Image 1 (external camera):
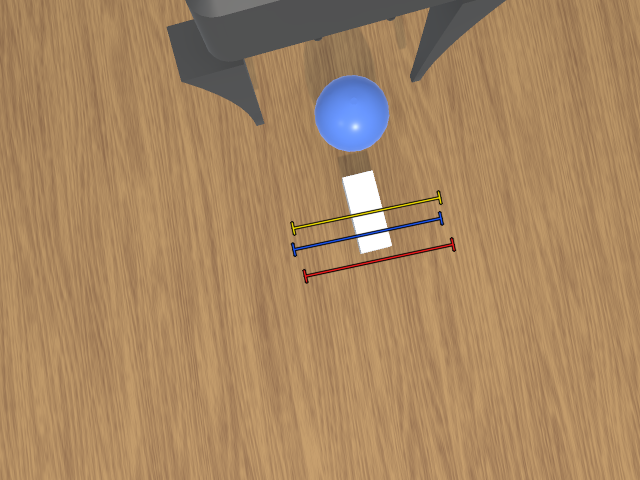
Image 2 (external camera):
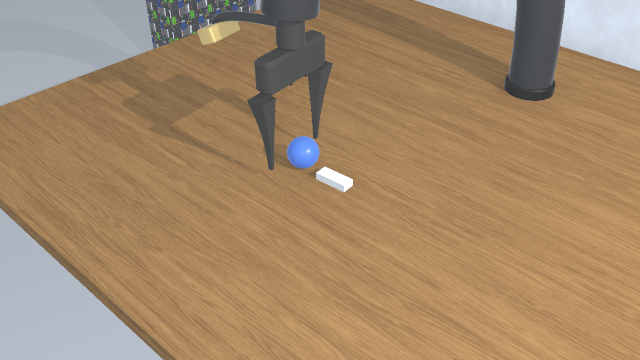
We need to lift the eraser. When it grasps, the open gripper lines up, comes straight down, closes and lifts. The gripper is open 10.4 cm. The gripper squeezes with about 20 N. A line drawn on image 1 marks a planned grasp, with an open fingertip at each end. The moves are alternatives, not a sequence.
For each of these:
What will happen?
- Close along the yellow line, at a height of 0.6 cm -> It's held firmly, and lifts cleanly.
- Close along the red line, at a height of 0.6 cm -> The fingers miss it, and close on air.
